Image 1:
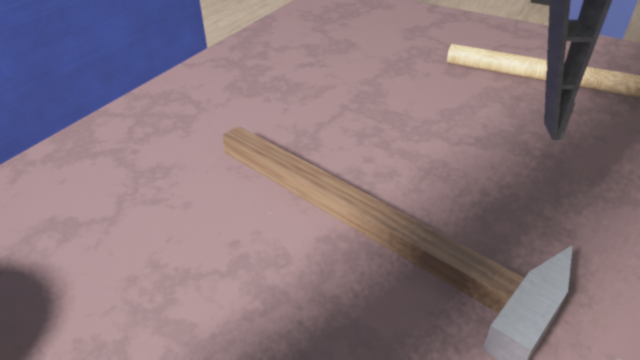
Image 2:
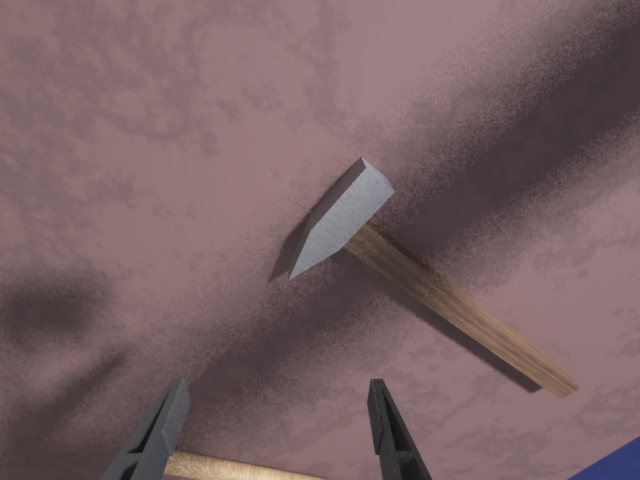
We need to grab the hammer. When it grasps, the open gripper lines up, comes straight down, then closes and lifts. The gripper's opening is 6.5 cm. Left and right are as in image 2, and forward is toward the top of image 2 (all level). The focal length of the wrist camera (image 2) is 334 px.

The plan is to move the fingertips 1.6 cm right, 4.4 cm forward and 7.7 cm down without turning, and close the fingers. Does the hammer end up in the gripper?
No
